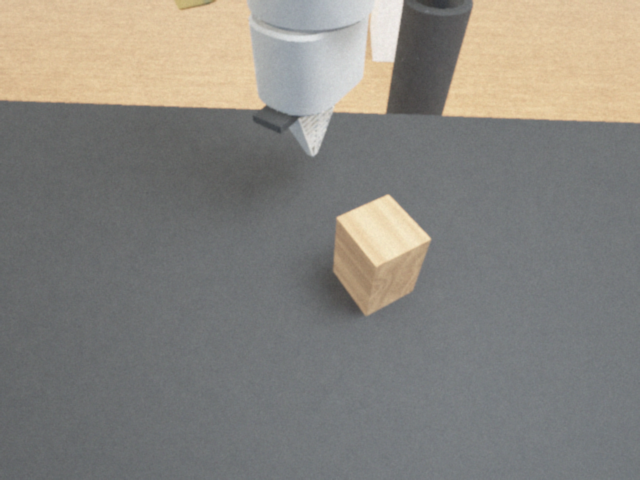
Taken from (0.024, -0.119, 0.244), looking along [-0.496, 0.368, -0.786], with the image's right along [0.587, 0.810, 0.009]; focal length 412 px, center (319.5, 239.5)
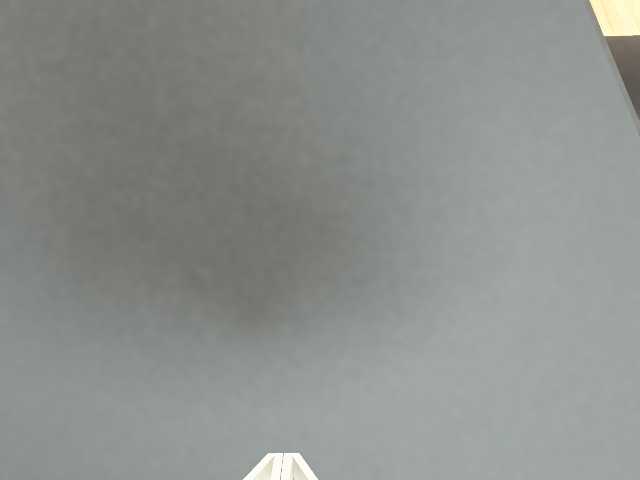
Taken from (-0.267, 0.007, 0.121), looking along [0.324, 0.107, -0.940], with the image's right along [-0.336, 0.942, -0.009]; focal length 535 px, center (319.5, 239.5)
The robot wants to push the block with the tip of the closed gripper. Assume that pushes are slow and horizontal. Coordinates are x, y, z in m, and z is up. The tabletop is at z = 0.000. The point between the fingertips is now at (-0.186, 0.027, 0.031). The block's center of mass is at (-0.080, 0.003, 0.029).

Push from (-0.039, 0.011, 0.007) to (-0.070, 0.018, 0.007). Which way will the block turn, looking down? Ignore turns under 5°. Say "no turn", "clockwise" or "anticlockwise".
anticlockwise
